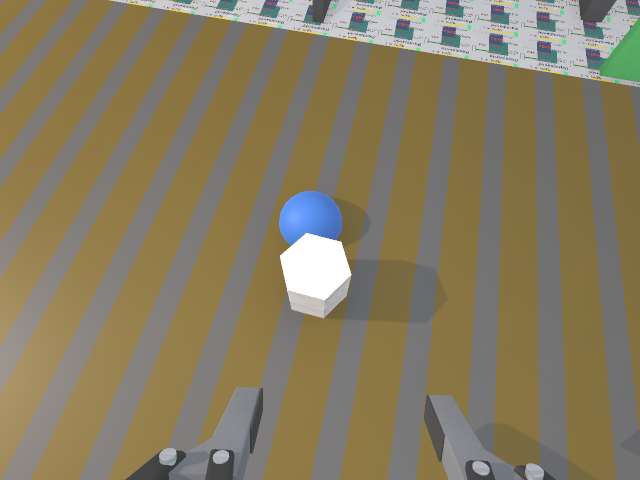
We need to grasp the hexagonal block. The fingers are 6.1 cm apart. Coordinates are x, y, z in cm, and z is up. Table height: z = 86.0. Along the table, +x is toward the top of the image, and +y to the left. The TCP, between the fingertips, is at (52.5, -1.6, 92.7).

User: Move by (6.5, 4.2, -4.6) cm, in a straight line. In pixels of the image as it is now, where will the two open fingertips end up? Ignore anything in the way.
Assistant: (205, 278) and (315, 283)

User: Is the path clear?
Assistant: No

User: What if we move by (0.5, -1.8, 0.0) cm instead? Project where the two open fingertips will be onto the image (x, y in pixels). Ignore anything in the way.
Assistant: (309, 386) and (469, 393)

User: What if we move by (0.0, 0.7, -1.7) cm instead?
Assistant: (250, 402) and (397, 408)

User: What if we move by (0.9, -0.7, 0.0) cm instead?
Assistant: (282, 373) and (440, 380)

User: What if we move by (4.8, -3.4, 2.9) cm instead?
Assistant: (354, 253) and (522, 259)

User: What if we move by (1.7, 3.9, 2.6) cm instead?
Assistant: (139, 339) and (321, 346)

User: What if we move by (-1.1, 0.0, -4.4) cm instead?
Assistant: (272, 430) and (404, 436)

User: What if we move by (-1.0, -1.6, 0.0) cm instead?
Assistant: (305, 430) and (472, 437)
